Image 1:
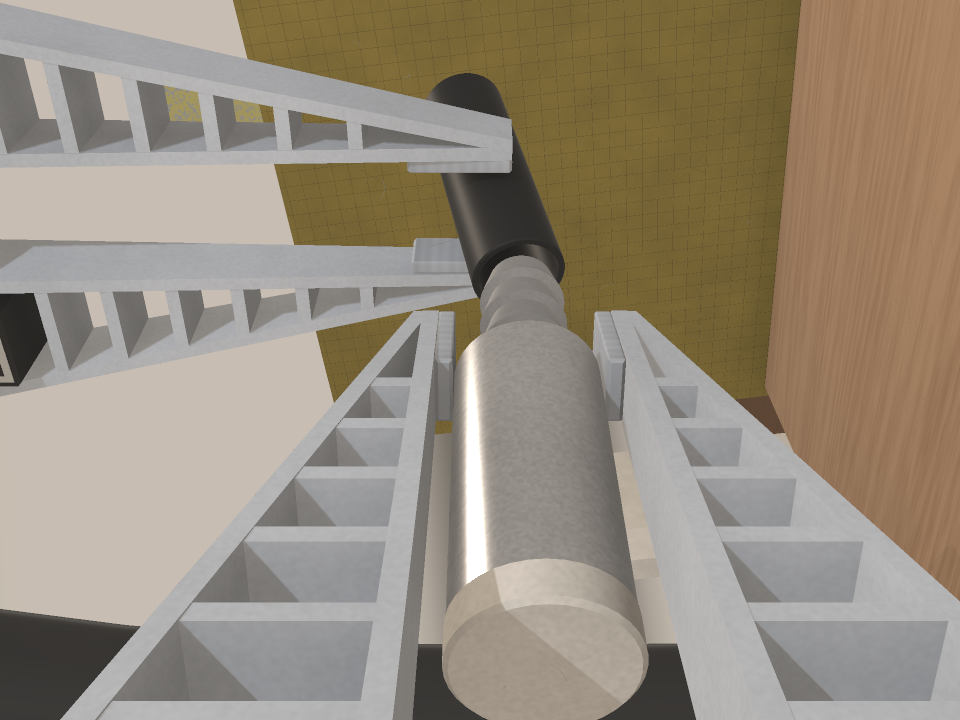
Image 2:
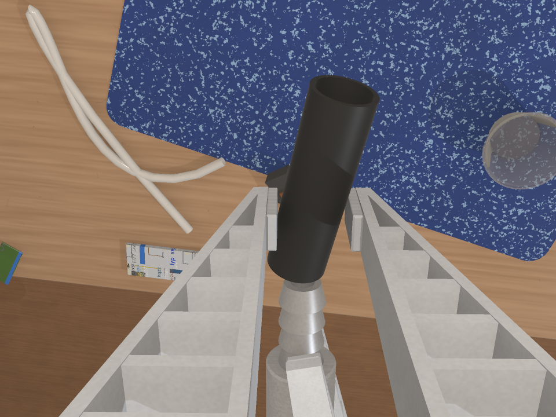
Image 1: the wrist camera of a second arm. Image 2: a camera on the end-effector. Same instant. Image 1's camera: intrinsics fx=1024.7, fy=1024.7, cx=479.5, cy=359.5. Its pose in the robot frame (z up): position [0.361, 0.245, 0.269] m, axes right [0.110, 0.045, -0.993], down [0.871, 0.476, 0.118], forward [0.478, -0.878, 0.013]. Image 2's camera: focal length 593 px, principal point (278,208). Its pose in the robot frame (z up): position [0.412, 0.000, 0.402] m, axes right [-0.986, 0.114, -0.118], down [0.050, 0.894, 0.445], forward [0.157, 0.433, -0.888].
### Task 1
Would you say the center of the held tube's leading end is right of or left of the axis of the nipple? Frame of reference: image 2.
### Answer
left
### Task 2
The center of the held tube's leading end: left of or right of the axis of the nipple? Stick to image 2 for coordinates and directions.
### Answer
left
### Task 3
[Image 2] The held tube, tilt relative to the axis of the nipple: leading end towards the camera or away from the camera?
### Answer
away
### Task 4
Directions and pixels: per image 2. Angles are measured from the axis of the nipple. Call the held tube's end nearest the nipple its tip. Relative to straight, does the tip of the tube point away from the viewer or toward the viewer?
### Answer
away
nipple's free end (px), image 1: (520,283)
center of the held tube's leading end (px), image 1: (519,275)
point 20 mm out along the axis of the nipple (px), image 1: (517,226)
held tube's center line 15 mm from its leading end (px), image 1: (500,221)
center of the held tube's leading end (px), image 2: (295,263)
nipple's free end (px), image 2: (302,281)
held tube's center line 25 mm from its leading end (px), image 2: (317,189)
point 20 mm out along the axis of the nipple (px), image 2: (303,216)
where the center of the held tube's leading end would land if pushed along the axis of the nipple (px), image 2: (295,281)
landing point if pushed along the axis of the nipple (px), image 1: (520,293)
